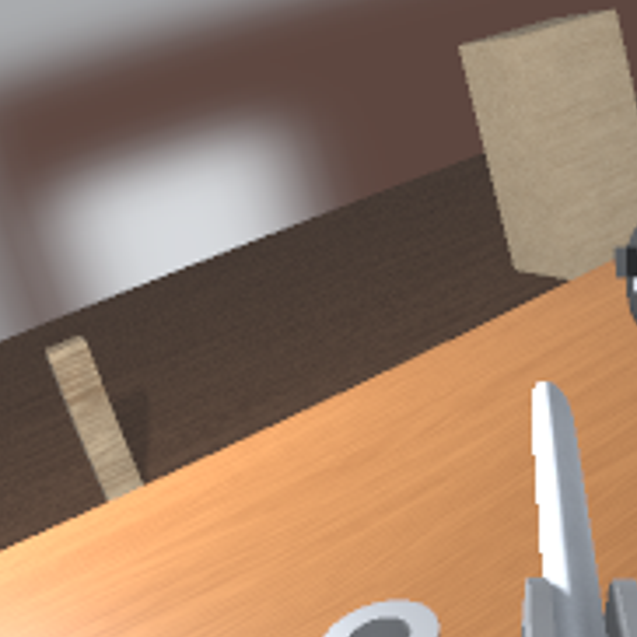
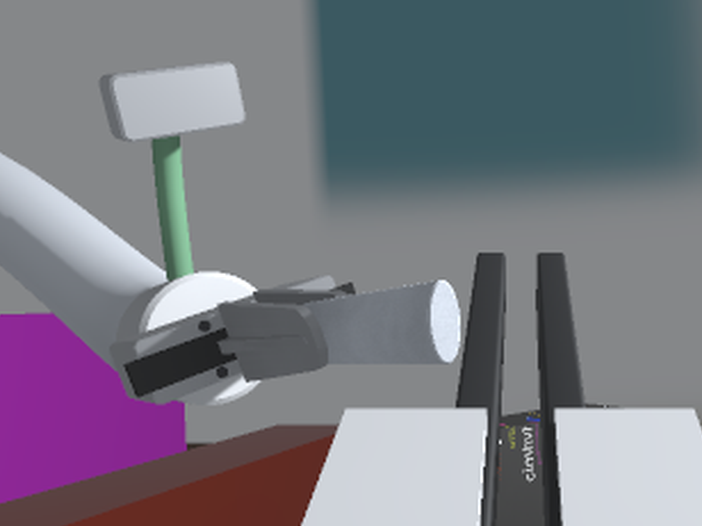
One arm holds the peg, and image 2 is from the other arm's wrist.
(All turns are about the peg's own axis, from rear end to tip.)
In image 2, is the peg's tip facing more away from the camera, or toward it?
Toward

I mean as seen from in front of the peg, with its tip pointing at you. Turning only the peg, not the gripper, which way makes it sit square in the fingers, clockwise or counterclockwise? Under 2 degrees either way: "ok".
Counterclockwise

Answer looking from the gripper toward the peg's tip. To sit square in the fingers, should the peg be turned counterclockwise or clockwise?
Clockwise
